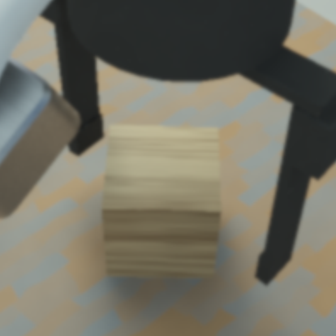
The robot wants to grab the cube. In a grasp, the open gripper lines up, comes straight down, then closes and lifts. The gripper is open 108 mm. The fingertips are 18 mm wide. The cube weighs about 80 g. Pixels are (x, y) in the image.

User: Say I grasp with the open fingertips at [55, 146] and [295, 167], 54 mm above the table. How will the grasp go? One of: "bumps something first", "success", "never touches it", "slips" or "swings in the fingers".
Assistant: never touches it
